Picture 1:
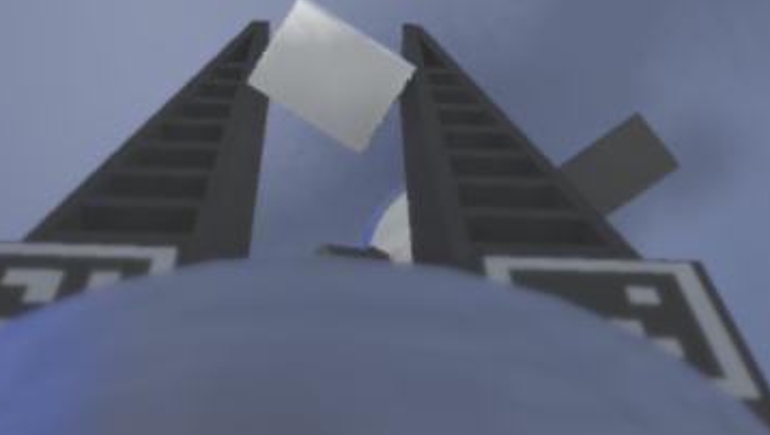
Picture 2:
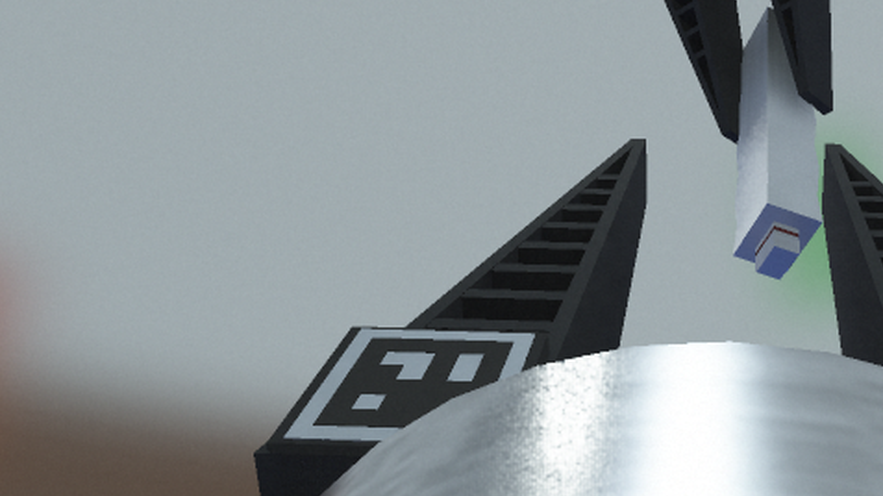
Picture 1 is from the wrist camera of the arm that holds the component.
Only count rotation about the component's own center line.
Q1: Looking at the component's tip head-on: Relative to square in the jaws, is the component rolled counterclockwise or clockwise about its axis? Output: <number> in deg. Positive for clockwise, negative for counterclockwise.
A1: -31
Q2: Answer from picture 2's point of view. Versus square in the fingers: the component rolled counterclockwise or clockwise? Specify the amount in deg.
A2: 31 deg counterclockwise
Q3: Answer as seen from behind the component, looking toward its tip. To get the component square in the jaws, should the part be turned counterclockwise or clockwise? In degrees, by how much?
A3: 31 deg counterclockwise
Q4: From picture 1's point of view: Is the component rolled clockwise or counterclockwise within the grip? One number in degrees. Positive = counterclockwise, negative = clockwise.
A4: -31
